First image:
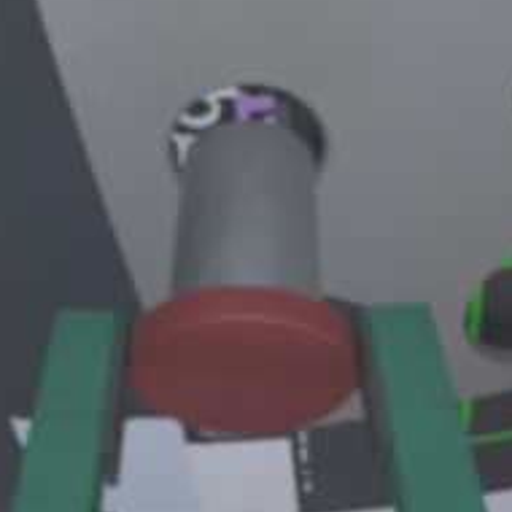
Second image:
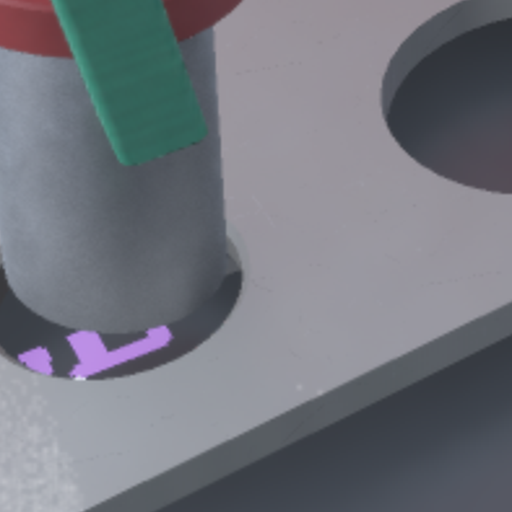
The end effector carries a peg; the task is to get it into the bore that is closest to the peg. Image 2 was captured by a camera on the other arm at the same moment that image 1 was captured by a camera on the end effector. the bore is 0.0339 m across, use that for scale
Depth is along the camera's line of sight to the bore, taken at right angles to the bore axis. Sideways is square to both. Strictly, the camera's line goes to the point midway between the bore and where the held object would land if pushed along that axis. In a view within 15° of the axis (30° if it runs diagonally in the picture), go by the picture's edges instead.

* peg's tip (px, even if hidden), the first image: (248, 163)
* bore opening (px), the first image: (248, 153)
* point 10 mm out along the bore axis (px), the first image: (248, 181)
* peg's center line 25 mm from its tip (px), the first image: (246, 251)
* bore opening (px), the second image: (112, 281)
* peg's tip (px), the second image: (118, 267)
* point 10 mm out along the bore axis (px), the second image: (94, 225)
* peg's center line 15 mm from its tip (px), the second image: (108, 179)
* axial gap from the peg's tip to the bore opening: 2 mm
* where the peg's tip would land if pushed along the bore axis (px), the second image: (121, 279)
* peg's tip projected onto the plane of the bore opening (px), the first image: (248, 158)

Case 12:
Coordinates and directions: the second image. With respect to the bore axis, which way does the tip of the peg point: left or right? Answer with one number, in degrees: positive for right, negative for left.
-8.5

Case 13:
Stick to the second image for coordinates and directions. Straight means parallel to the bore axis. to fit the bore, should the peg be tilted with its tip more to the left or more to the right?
right

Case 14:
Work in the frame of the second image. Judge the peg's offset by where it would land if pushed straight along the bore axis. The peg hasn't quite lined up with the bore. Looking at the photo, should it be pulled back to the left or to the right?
It should be pulled back to the left.

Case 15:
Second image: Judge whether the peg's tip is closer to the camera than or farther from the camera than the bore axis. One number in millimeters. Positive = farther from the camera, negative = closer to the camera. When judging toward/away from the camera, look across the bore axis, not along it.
0

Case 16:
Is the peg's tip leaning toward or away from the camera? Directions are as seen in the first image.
It's leaning toward the camera.

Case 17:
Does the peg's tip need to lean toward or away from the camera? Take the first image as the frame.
It needs to lean away from the camera.
